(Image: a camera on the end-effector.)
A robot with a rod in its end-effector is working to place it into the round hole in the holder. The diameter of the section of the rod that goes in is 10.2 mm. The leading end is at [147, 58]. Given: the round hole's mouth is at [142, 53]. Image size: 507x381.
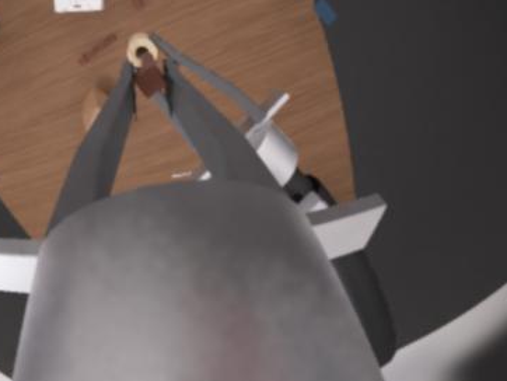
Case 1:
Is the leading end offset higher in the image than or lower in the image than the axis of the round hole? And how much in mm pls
lower, 2.5 mm
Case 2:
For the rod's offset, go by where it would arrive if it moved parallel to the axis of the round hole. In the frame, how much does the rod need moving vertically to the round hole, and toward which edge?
2.5 mm, toward the top edge
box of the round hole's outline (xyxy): [134, 45, 149, 60]
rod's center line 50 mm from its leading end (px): [149, 72]
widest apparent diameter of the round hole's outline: 14 px
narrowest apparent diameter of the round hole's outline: 14 px
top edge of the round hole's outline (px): [142, 45]
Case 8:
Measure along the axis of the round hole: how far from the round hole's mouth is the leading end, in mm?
Can't tell exactly when looking along the axis: probably 0 to 18 mm. A side view would help.
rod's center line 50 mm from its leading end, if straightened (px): [149, 70]
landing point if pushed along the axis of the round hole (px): [146, 56]
